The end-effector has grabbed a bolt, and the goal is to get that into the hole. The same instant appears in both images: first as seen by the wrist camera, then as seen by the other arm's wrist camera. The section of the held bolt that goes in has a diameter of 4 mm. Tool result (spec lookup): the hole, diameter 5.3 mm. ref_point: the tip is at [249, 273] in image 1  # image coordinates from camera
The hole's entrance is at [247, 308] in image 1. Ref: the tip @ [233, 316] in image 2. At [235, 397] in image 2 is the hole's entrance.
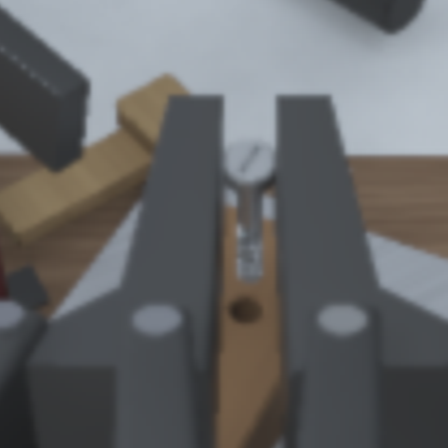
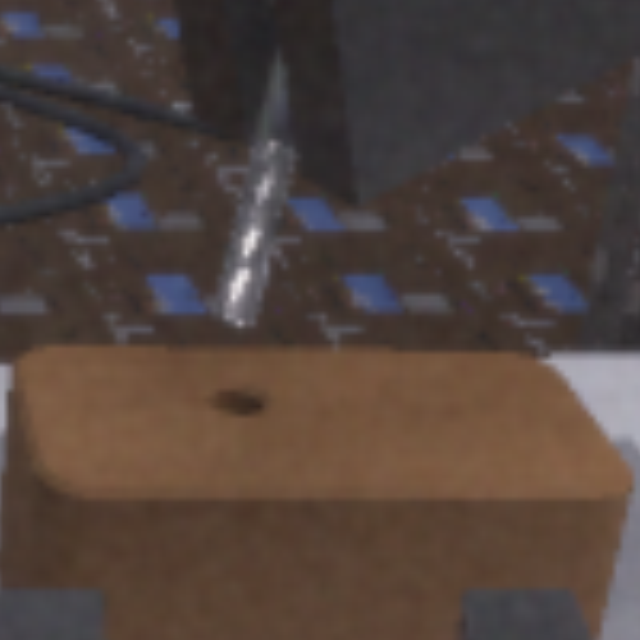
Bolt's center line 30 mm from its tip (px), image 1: [249, 167]
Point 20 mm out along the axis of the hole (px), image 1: [247, 232]
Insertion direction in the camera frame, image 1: [0.00, 0.79, 0.62]
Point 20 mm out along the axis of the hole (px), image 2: [262, 194]
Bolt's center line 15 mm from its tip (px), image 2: [272, 158]
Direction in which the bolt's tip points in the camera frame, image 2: [-0.23, 0.91, 0.35]
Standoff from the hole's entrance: 8.2 mm
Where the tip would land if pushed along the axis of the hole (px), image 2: [223, 398]
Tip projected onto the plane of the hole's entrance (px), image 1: [249, 303]
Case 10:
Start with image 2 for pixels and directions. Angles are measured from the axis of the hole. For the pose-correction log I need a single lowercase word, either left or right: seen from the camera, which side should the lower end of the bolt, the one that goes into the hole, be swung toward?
right
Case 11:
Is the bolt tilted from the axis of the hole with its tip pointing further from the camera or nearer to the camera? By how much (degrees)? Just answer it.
Nearer, 5°
